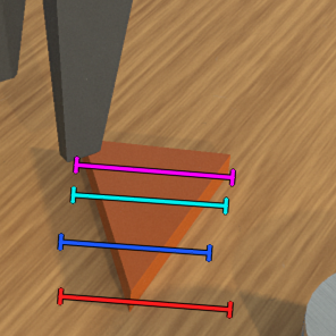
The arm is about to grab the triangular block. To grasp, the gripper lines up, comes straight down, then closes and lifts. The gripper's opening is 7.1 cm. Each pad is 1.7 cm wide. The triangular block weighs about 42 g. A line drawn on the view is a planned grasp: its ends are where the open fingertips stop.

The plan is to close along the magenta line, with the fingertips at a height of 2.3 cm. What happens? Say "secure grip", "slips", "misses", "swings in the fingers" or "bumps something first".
misses
